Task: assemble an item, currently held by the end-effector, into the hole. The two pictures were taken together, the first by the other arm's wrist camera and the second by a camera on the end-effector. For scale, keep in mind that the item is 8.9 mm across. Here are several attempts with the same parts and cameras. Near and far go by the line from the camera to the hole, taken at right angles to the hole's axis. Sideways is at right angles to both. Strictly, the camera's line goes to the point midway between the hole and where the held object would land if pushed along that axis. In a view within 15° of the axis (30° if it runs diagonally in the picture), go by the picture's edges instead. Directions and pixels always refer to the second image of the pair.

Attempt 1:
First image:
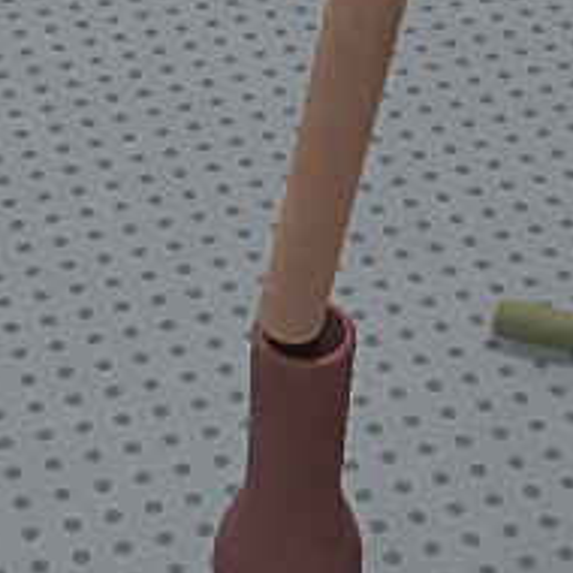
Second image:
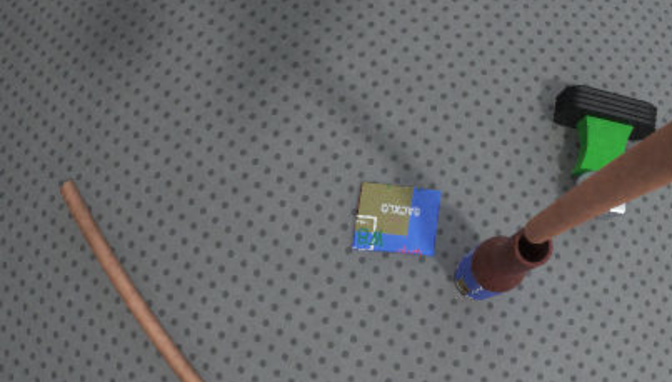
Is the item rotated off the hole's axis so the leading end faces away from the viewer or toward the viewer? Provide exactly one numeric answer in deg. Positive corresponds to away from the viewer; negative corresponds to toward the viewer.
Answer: 7
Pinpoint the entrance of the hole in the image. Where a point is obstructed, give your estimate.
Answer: [533, 245]

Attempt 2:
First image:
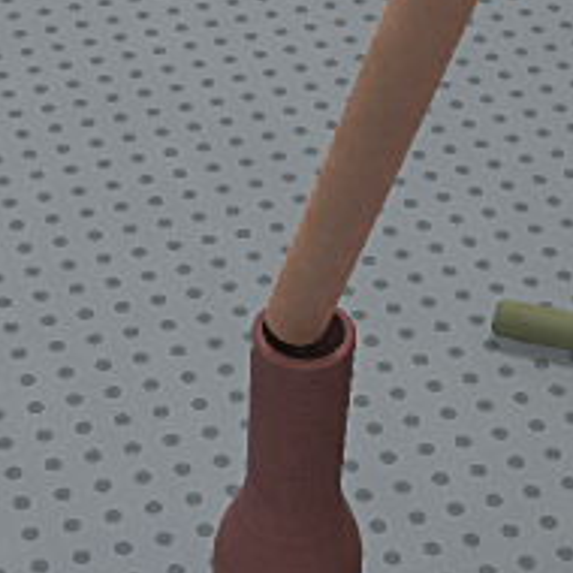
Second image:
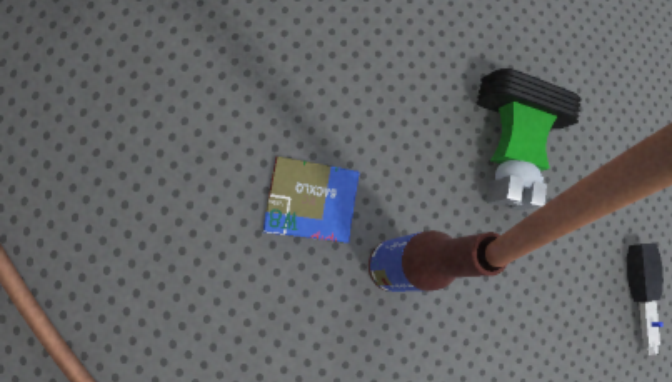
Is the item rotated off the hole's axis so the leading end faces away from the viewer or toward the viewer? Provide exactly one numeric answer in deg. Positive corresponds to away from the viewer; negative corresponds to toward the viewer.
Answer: 16
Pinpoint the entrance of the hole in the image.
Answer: [491, 253]

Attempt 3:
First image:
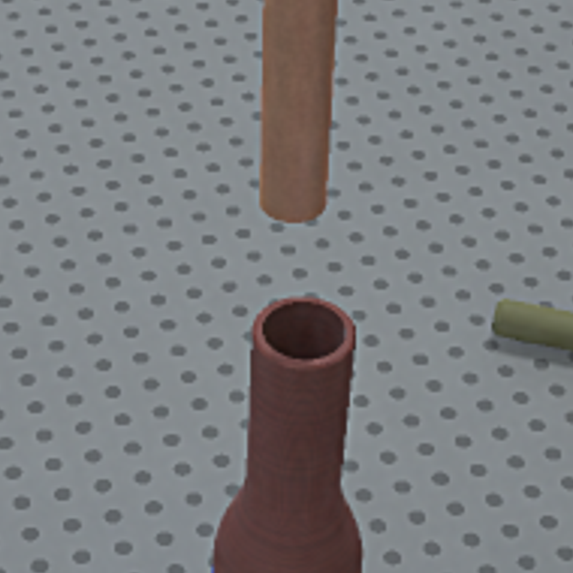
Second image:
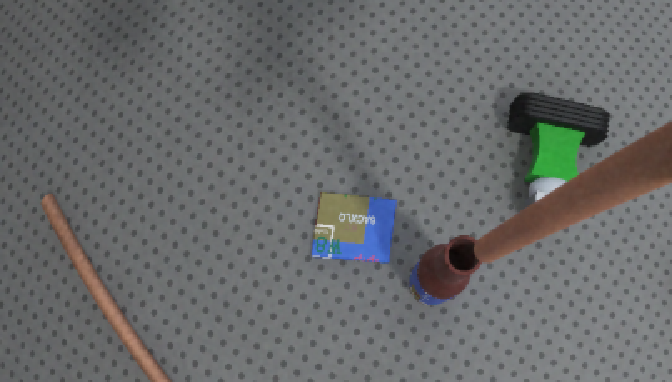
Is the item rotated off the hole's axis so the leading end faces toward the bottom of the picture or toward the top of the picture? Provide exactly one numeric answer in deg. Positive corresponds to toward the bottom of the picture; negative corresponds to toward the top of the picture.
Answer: -1
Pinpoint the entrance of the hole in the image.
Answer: [464, 254]
